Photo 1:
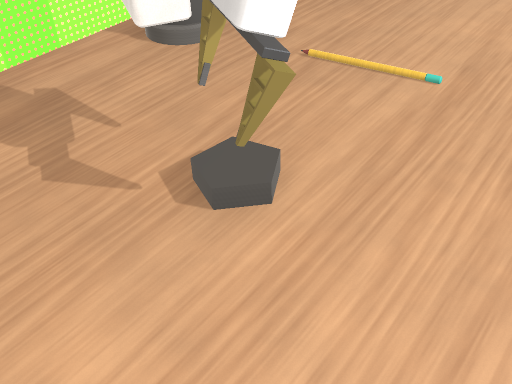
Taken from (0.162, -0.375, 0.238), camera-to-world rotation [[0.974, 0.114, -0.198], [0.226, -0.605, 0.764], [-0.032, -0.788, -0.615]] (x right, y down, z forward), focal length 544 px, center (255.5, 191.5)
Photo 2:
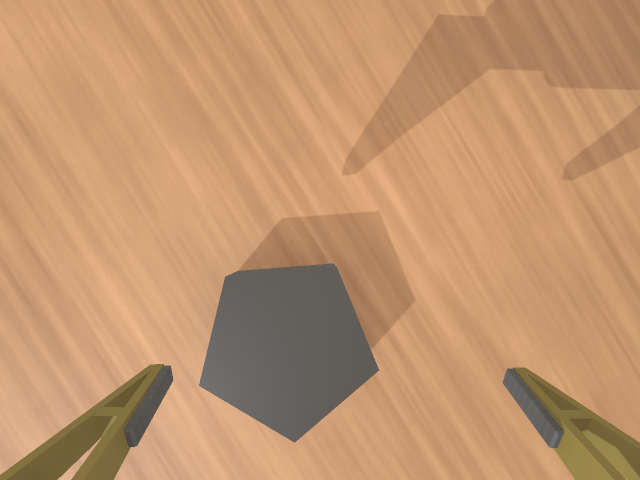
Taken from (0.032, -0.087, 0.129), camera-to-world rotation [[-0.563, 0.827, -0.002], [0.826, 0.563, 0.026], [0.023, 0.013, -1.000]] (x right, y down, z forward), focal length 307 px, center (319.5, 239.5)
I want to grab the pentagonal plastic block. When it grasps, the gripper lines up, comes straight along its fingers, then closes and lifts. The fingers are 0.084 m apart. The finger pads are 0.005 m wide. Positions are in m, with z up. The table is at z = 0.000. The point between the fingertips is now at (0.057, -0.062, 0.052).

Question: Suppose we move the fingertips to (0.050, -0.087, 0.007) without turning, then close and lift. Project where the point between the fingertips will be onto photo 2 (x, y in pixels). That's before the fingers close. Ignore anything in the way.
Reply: (286, 273)

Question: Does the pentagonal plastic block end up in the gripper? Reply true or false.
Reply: true
